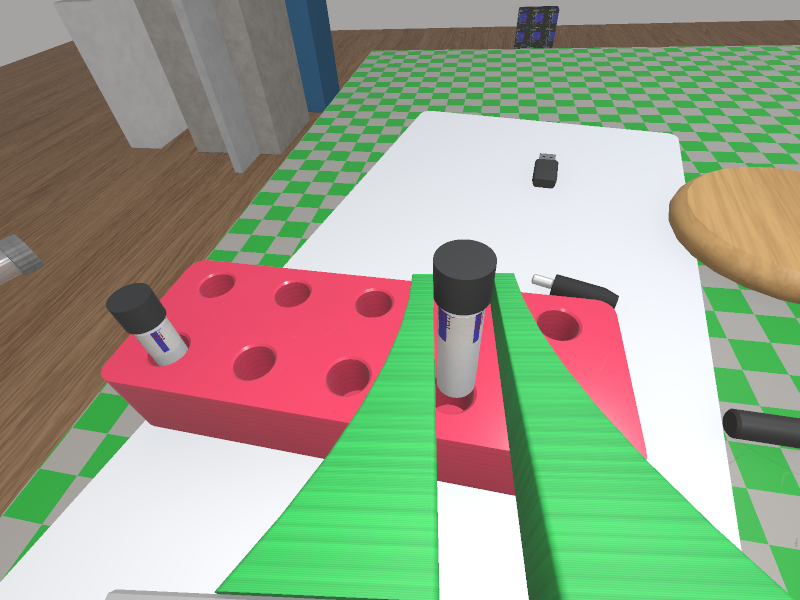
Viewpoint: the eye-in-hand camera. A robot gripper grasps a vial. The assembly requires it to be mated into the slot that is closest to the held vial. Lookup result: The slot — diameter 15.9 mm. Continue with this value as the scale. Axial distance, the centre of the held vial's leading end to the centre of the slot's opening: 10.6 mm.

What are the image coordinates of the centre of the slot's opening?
[451, 391]
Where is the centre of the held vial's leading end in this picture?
[455, 382]
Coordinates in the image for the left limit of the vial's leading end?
[438, 381]
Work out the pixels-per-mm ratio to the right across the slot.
2.9
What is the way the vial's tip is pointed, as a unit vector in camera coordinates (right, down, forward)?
[0.06, 0.70, 0.71]
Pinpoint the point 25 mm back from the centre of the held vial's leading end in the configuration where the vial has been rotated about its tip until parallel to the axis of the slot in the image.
[459, 332]
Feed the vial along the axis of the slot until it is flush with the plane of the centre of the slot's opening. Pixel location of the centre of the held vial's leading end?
[454, 400]
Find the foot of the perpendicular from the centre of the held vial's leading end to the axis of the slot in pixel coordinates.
[452, 373]
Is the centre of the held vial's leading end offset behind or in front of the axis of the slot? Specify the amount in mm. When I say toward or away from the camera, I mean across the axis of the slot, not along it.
3.3 mm in front
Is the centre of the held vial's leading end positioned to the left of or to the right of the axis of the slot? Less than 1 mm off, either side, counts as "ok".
right
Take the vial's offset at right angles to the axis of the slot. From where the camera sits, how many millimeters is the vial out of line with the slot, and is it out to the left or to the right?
1.3 mm, to the right
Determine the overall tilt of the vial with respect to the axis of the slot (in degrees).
0
